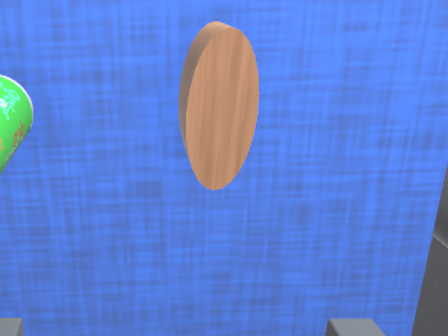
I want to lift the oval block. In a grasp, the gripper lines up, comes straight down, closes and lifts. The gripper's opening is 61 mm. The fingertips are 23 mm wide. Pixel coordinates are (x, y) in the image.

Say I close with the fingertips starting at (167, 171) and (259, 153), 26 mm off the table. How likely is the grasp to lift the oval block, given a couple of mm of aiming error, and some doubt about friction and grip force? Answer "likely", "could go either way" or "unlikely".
could go either way
